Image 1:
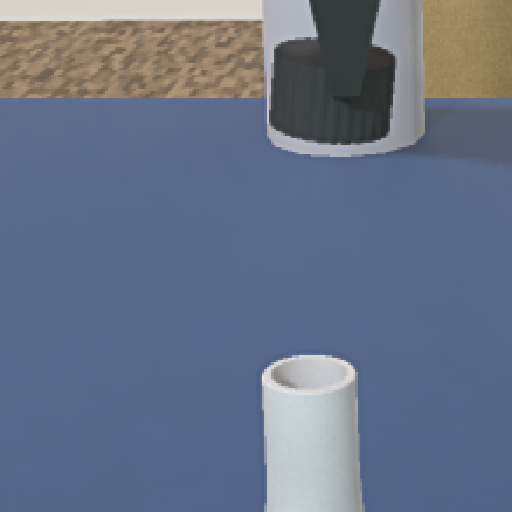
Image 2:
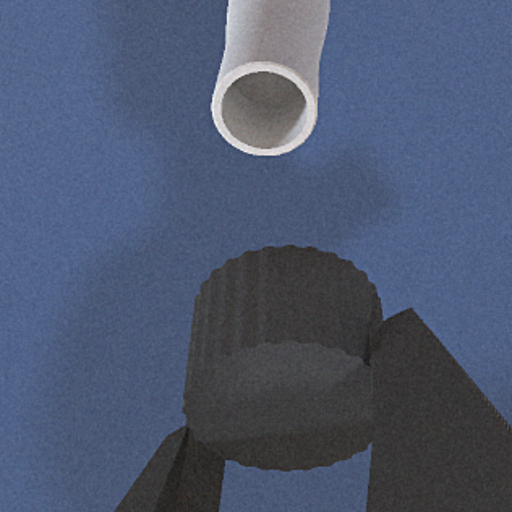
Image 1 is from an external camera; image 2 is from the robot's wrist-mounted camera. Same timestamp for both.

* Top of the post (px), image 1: [309, 373]
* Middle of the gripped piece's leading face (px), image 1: [329, 125]
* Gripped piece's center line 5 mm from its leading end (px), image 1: [331, 97]
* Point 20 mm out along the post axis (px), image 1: [304, 264]
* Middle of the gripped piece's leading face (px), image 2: [287, 313]
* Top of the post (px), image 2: [264, 111]
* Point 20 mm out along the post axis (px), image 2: [254, 179]
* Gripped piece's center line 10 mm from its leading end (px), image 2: [288, 387]
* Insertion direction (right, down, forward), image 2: [0.02, -0.51, 0.86]
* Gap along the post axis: 43.9 mm
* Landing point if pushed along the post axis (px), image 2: [299, 125]
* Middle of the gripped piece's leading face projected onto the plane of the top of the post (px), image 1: [338, 365]

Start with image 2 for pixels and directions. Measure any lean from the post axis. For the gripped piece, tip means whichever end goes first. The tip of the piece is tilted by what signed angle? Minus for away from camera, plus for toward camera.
+6°

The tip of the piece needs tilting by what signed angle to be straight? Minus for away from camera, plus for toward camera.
-6°

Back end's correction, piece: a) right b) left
b

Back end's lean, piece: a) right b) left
a

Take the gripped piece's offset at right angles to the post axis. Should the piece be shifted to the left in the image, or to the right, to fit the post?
It should be shifted to the left.

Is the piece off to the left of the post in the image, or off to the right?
It's off to the right.

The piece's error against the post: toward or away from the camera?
Away

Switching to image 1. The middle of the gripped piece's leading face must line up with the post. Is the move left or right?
Left

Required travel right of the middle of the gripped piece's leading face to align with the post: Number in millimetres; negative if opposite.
-5.2
